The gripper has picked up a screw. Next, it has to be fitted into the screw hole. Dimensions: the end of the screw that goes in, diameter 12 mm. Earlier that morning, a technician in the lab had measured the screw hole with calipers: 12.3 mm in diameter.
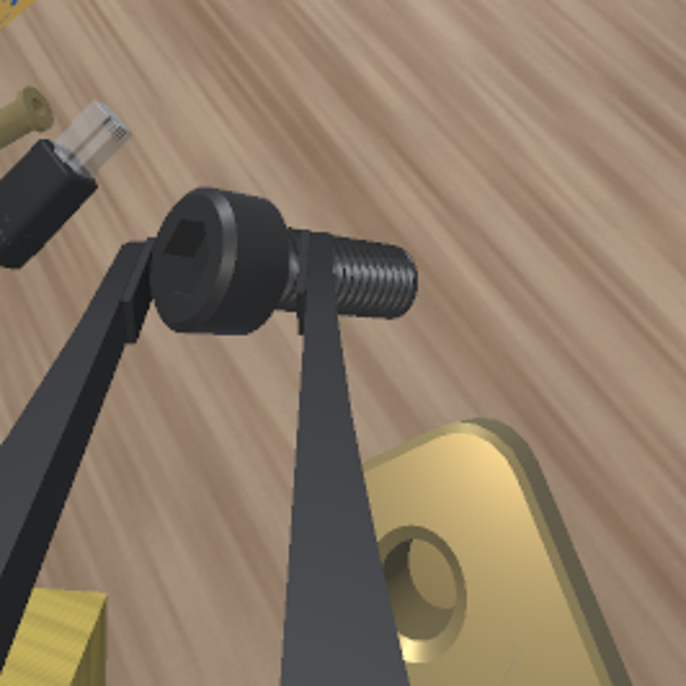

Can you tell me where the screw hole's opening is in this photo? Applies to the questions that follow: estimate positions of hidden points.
[414, 591]
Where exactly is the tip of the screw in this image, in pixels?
[393, 281]
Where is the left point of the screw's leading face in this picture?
[368, 284]
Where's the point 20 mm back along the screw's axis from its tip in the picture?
[311, 271]
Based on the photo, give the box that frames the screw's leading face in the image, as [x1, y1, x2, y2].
[368, 246, 419, 319]
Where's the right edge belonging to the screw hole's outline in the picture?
[453, 594]
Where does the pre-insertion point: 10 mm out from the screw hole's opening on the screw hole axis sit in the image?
[399, 607]
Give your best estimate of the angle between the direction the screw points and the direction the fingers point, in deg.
57 degrees
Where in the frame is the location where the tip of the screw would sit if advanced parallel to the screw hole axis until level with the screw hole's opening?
[404, 287]
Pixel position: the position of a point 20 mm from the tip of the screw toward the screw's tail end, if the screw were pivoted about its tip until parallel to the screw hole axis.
[361, 266]
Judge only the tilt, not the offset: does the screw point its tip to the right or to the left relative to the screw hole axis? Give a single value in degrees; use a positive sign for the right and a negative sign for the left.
26
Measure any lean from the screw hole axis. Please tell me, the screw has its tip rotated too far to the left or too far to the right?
Too far to the right.
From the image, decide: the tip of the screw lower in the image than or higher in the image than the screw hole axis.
higher
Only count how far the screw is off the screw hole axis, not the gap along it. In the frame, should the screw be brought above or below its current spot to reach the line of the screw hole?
Below
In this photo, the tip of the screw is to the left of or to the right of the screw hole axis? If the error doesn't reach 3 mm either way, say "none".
none
